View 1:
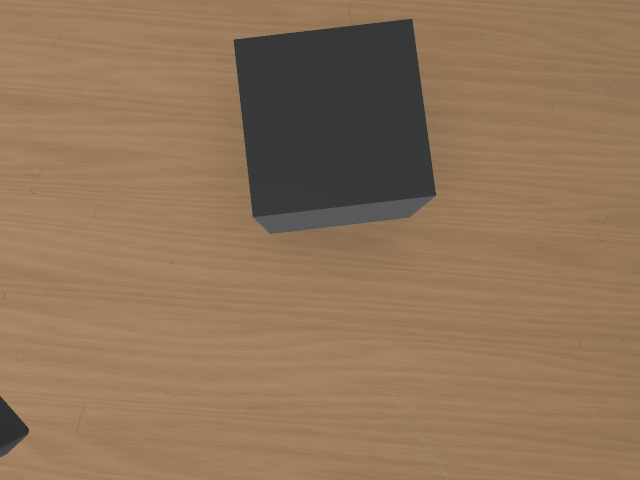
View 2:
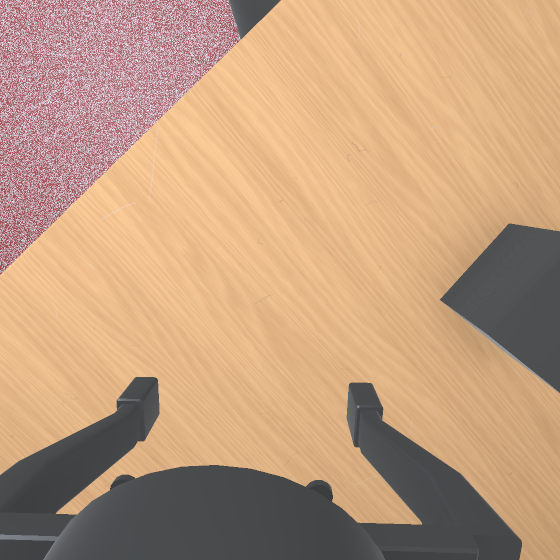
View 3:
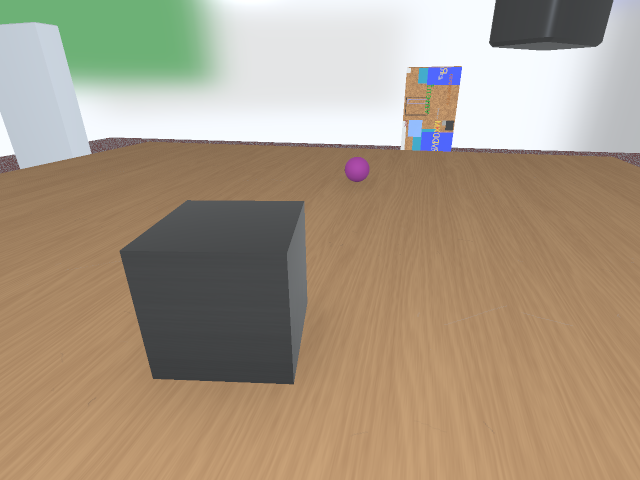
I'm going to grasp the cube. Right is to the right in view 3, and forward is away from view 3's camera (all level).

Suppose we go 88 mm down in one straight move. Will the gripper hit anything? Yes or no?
No
